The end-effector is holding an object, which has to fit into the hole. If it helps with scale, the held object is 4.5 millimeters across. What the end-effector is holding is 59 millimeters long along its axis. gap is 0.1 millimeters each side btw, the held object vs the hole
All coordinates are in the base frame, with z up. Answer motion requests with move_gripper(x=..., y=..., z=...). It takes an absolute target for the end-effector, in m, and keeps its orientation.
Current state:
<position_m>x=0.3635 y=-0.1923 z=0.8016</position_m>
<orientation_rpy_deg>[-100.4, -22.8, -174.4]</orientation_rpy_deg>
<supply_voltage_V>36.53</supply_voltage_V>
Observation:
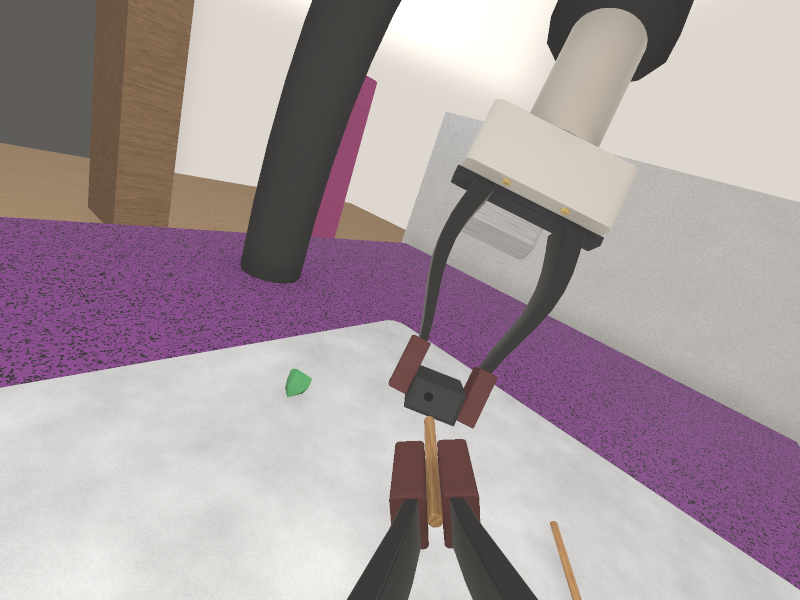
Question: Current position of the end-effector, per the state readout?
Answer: x=0.3635 y=-0.1923 z=0.8016
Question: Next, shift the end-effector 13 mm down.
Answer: move_gripper(x=0.3635, y=-0.1923, z=0.7886)
